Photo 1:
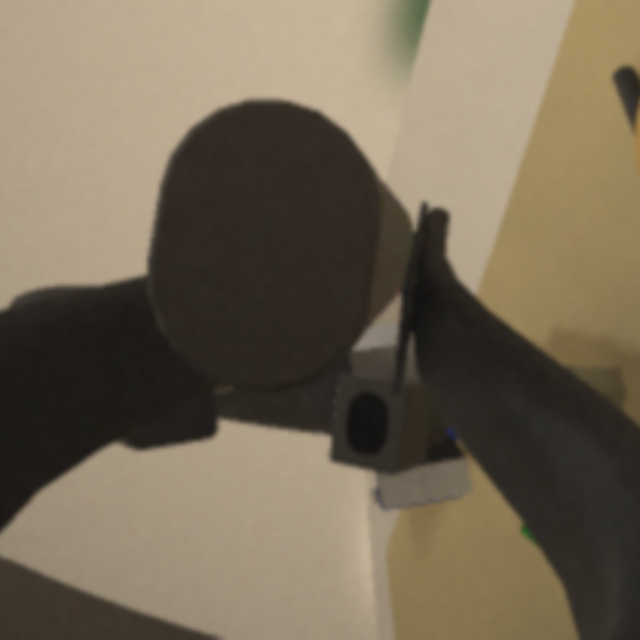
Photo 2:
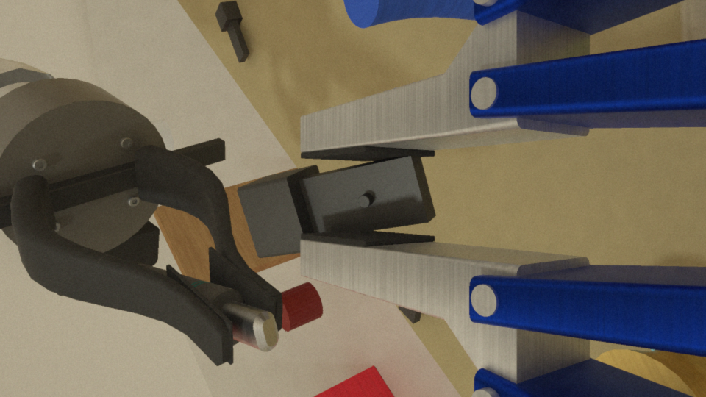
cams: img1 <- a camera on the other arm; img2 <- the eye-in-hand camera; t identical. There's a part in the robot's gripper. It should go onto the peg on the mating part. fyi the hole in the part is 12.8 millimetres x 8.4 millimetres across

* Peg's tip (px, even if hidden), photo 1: [377, 248]
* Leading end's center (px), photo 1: [367, 424]
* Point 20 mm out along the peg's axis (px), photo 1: [384, 248]
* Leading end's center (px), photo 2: [263, 215]
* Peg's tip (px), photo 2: [270, 332]
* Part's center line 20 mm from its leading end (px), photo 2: [328, 204]
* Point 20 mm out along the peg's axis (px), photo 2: [315, 349]
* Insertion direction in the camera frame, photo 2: [-0.68, -0.02, 0.73]
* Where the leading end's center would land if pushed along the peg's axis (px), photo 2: [243, 214]
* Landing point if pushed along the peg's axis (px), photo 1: [362, 434]
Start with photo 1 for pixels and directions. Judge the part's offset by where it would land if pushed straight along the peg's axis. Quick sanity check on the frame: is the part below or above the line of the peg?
Below
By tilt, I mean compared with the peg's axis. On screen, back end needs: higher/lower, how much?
Higher, 7°
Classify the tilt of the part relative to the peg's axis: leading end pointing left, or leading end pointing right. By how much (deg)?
18 degrees left
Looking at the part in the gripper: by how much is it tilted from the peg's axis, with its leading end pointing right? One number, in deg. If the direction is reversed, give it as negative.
-18
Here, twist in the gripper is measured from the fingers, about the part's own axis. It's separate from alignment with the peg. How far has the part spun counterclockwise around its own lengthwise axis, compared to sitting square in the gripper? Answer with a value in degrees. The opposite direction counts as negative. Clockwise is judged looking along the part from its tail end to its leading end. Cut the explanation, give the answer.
16
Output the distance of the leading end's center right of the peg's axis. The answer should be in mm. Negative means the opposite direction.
-2.1
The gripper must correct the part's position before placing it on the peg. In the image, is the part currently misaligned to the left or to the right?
To the left
